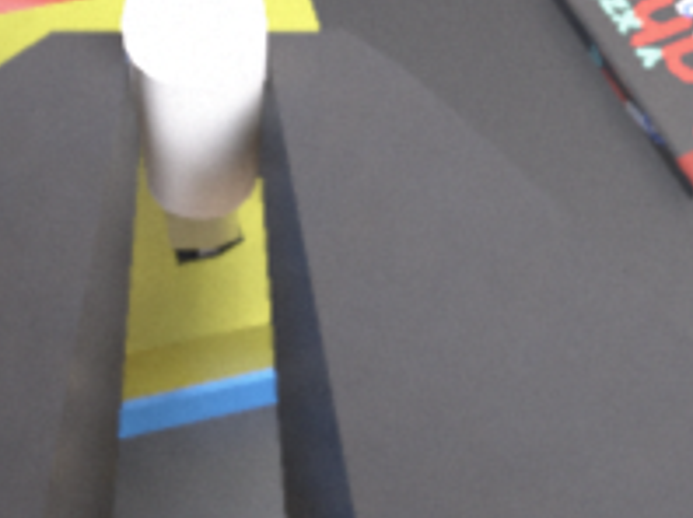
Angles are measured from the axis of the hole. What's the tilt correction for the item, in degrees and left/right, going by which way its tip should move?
3° left

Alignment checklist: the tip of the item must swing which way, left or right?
left

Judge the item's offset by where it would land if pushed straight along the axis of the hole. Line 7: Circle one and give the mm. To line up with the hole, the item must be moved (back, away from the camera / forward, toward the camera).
Back, away from the camera, 2 mm

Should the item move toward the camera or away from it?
away

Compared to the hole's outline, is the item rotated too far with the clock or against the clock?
with

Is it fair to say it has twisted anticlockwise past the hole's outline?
No
